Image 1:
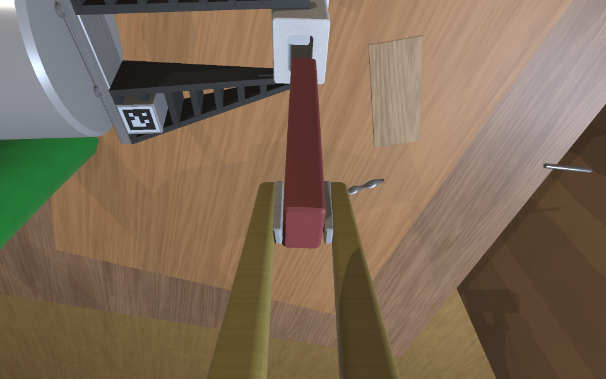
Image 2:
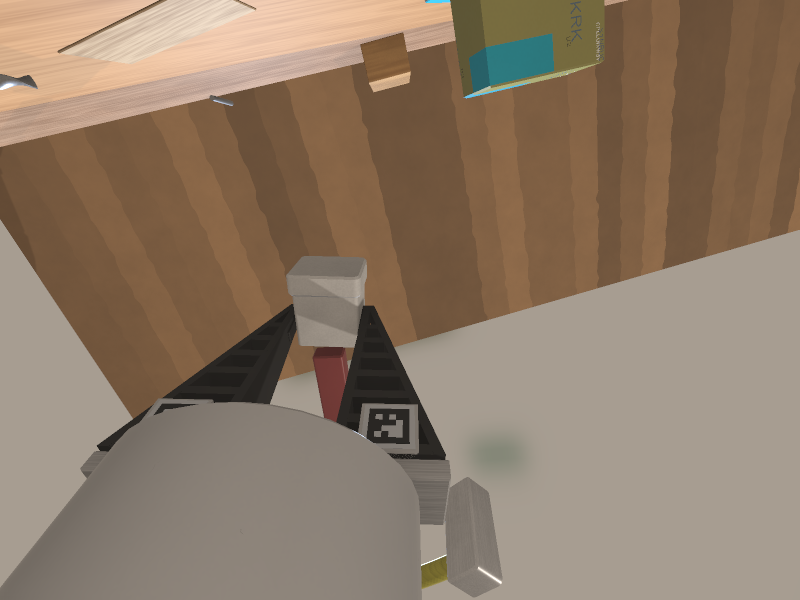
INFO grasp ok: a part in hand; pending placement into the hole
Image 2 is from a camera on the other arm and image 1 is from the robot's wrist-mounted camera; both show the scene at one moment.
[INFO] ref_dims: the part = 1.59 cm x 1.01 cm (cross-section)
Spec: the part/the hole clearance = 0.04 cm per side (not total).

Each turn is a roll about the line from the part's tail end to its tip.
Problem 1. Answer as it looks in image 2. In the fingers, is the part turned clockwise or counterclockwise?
Counterclockwise
